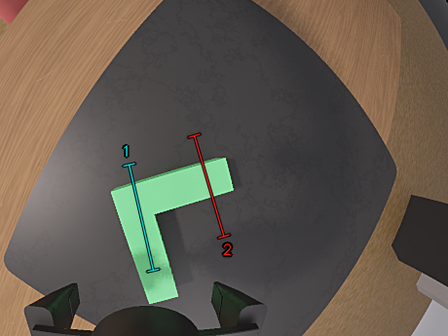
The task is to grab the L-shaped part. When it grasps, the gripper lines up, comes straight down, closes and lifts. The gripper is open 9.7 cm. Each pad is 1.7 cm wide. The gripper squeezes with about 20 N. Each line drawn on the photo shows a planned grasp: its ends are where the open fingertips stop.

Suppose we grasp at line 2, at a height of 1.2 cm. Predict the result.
It's held firmly, and lifts cleanly.
